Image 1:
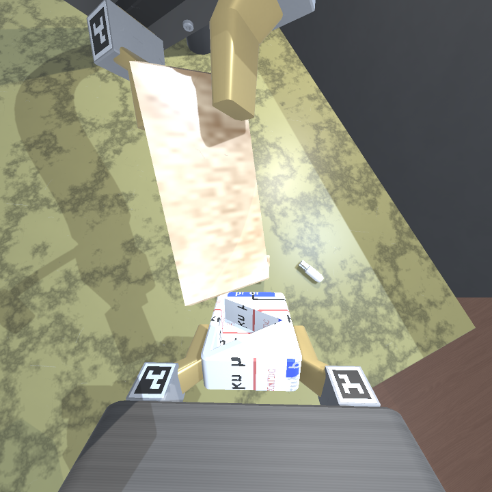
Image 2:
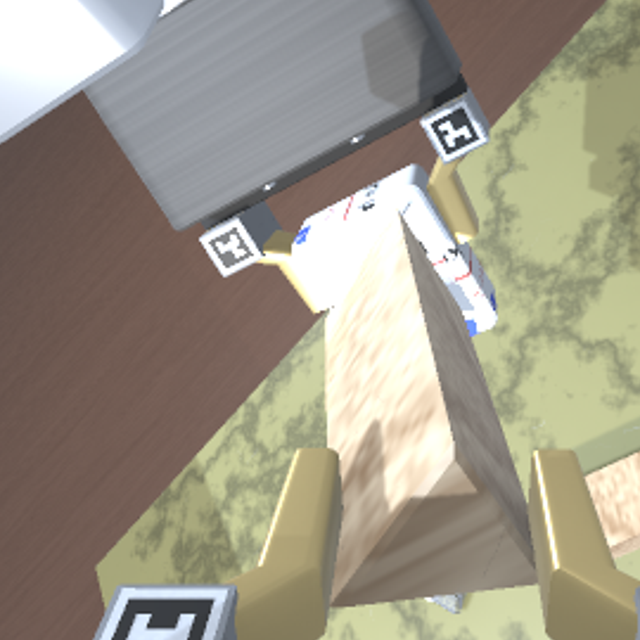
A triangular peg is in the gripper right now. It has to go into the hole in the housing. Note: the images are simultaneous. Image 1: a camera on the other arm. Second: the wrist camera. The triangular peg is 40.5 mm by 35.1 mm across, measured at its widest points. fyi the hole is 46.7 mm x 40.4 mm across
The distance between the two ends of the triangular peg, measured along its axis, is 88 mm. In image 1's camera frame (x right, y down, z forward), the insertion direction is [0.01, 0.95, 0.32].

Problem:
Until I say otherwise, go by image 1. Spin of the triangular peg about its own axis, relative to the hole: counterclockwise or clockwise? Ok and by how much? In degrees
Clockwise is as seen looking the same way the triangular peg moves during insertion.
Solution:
1 deg clockwise
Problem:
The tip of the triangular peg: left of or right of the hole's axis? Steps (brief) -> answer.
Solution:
Tip at [223, 285], hole at [240, 318]
Gap along the axis ≈ 33.6 mm
Pushed straight in, it lands at [225, 338]
Its miss has a component of 15.3 px left
Scale that way ≈ 1.69 px/mm
Offset = 15.3 / 1.69 = 9.1 mm
So: Left
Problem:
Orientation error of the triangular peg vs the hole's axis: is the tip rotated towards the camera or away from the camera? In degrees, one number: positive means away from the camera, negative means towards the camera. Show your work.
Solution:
If it were straight, the triangular peg would be seen about 60° from end-on
It's seen about 69° from end-on
Its back end leans 69 - 60 = 9° away from the camera, so its tip points towards the camera
So: -9
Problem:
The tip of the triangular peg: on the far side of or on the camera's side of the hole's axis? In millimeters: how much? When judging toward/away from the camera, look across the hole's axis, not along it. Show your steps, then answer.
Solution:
Image 1: tip at [223, 285], hole at [240, 318]
Image 2: tip at [395, 278], hole at [410, 276]
Let g be the gap along the axis, d the offset away from image 1's camera, and s the offset to the right in image 1
s ≈ -9.1 mm
In image 1 it looks 15.7 mm out along the axis: 0.77 g + 0.63 d + 0.03 s = 15.7
In image 2 it looks -4.3 mm across the axis (right is positive): 0.69 d - 0.73 s = -4.3
Solving: g = 33.7 mm, d = -15.9 mm
So: 15.9 mm to the camera's side
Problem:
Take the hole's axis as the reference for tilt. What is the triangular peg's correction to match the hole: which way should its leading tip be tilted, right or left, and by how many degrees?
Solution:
Left, 7 degrees
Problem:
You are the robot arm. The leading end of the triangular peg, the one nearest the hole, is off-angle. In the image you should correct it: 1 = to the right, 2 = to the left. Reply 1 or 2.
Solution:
2
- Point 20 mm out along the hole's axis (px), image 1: [239, 290]
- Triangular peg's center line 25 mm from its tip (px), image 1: [214, 236]
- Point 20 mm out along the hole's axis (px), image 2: [406, 308]
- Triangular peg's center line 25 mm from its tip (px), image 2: [405, 330]
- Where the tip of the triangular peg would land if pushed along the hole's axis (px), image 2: [404, 229]
